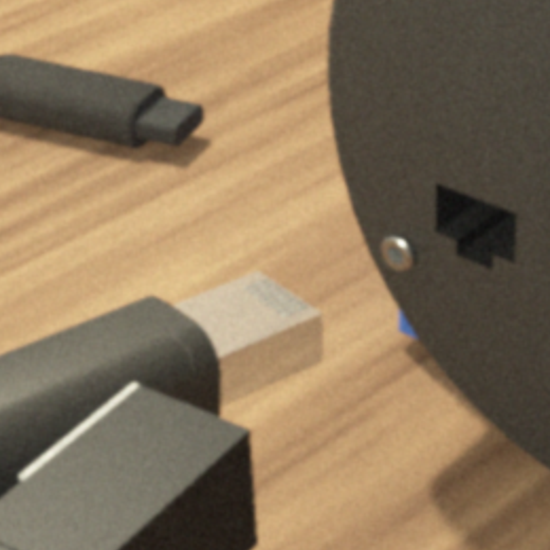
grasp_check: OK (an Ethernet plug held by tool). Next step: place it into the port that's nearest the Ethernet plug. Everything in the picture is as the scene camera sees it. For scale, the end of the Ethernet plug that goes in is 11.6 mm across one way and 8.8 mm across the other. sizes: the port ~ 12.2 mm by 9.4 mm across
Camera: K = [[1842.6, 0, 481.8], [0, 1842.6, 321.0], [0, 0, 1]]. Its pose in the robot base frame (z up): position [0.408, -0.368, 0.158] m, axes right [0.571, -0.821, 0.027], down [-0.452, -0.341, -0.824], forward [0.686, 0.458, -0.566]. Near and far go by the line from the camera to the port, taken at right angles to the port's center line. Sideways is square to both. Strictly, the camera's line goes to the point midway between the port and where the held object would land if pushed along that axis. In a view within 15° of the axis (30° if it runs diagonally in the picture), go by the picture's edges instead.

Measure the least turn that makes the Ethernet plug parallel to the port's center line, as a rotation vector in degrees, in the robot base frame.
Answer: [0, -2, 12]

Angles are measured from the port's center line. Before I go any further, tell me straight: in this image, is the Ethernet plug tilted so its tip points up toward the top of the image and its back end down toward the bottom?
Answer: No

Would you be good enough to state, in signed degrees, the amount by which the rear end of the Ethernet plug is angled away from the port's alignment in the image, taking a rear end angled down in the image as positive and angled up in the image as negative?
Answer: -10.1°

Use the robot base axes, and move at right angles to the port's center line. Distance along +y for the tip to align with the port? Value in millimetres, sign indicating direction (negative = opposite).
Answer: -5.0

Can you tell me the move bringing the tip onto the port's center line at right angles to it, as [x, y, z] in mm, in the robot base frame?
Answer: [0.0, -5.0, -0.1]

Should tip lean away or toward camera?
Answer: away

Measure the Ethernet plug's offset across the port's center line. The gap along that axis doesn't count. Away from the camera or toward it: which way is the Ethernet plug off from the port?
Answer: away

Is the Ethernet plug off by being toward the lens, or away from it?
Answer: Away from the lens, 3.4 mm.

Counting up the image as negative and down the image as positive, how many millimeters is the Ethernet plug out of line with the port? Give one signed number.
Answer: -3.8 mm

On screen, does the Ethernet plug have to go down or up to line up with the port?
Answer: Down

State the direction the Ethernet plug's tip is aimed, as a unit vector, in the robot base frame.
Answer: [0.98, -0.20, -0.04]

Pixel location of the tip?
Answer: (291, 315)

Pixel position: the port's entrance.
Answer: (475, 223)

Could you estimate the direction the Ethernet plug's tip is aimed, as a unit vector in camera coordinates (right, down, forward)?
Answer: [0.72, -0.34, 0.60]

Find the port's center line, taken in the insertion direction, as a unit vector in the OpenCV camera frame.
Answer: [0.57, -0.45, 0.69]

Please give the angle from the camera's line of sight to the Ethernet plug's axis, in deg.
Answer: 58.3 degrees

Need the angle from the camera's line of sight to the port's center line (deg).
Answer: 45.0 degrees

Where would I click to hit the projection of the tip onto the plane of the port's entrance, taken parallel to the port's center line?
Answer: (442, 209)

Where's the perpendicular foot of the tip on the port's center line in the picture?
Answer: (325, 331)
